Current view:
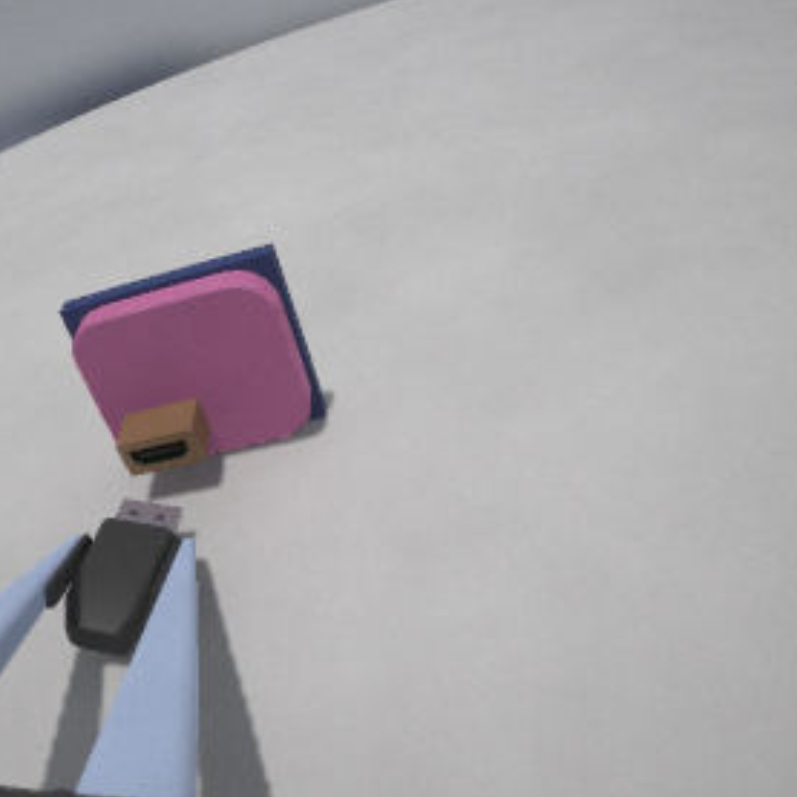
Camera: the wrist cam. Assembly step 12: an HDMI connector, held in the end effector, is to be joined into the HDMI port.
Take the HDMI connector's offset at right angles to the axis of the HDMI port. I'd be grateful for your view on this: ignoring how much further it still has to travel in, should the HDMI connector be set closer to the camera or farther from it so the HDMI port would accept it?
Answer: closer

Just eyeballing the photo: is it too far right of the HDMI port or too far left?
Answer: It's too far right.

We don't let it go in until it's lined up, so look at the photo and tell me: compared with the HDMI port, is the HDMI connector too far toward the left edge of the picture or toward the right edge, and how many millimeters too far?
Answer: Toward the right edge, 1.7 mm

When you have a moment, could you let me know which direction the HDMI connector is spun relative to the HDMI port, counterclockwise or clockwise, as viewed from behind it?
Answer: Clockwise

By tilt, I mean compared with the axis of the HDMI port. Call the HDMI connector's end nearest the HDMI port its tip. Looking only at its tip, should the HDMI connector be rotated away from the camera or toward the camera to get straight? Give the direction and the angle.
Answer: Away from the camera, 6°

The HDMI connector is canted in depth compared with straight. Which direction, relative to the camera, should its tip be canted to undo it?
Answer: Away from the camera

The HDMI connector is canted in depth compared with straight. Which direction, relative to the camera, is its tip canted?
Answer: Toward the camera

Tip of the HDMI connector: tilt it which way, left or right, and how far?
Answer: 9° to the left
